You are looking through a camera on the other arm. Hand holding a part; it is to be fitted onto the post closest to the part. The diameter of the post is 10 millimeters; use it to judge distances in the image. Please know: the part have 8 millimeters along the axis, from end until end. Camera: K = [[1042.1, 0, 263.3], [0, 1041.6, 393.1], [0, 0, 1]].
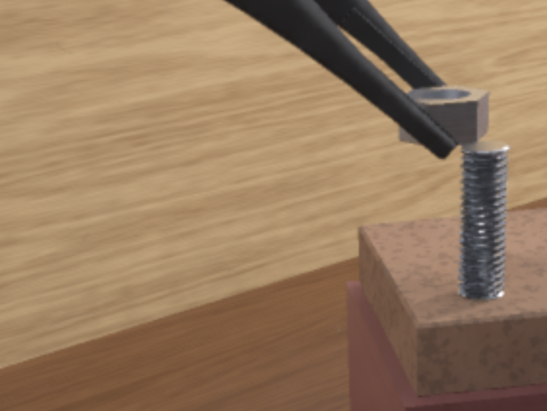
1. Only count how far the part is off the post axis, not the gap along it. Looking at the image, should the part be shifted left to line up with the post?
No
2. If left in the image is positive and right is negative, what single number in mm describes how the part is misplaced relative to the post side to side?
+8.3 mm
